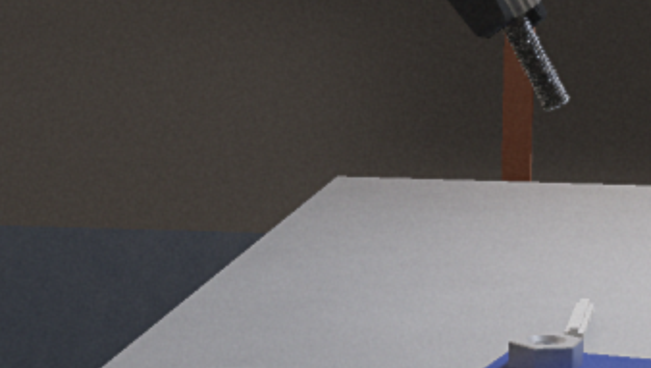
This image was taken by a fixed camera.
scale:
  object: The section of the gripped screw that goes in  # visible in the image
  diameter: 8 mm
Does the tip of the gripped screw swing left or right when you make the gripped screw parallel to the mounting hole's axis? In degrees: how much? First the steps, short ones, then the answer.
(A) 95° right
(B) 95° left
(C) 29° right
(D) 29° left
Tip at x=557, y=104
20 mm back along its center line: x=524, y=41
If it were straight, that would be at x=558, y=32
The difference has a component of 34.5 px left
At about 3.6 px/mm, that's 34.5 / 3.6 = 9.6 mm
Its rear end leans asin(9.6 / 20) = 29° that way, so its tip points right
Answer: D
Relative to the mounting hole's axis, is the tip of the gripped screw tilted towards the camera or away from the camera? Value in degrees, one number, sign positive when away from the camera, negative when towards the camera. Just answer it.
9
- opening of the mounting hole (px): x=546, y=339
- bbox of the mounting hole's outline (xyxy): [530, 336, 561, 343]
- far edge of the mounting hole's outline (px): x=546, y=336
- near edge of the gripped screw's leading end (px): x=557, y=107
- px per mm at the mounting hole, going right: 3.5
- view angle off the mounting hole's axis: 77°
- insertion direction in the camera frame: [-0.03, 0.98, 0.17]
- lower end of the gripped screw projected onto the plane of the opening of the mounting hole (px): x=550, y=340
